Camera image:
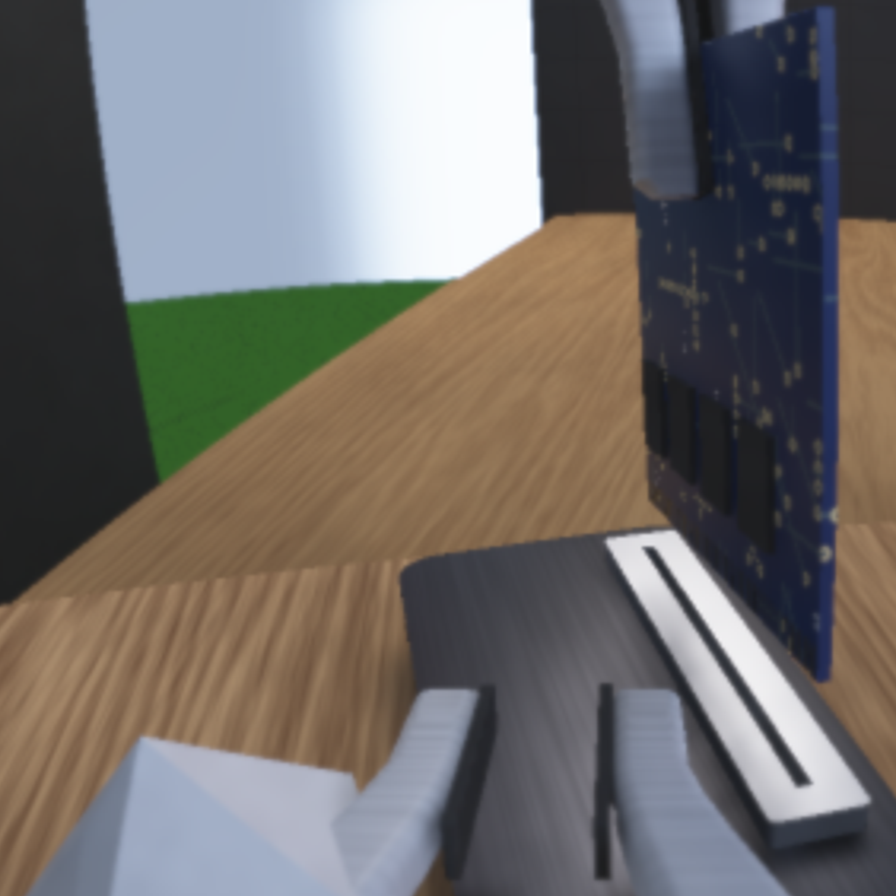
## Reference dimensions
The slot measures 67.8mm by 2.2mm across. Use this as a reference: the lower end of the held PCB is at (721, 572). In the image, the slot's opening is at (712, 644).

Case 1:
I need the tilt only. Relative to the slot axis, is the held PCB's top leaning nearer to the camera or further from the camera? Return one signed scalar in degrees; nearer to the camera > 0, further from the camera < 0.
-5
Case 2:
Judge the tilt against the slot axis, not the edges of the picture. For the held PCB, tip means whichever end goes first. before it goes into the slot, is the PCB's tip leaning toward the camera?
yes
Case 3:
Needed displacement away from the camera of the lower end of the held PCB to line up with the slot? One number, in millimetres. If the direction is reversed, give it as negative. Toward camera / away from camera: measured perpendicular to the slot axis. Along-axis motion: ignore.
+3
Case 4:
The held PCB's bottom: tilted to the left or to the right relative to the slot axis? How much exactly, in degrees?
Right, 1 degree
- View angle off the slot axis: 60 degrees
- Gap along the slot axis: 13 mm
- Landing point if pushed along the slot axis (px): (719, 656)
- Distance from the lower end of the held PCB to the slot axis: 3 mm
